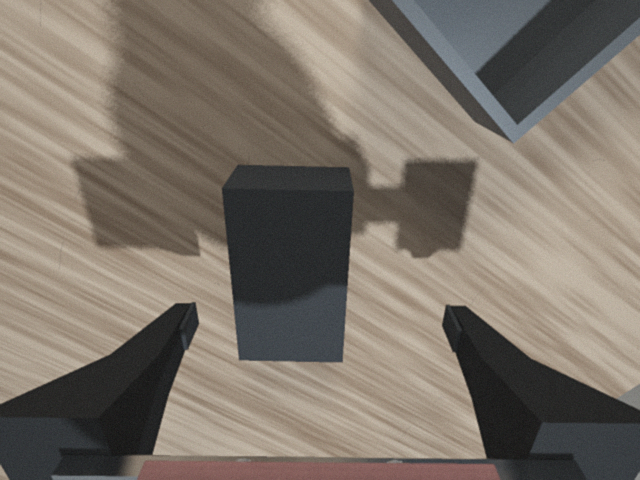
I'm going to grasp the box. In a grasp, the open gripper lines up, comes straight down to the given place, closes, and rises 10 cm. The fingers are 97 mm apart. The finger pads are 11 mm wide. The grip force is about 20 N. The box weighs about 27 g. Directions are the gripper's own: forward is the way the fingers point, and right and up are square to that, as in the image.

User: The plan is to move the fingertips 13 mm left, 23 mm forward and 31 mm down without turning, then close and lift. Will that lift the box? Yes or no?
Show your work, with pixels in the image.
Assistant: Open fingertips: (193, 332) and (393, 334)
Their height above the table: 12 mm
Way in: clear.
The fingers overlap it by 17 mm from their tips.
Width at the pads: 46 mm
Once gripped, the pads press on it head-on.
Weight: about 27 g
Center of mass: (292, 267), 39 mm horizontally from the middle of where it's gripped
The pads can hold that.
Answer: Yes
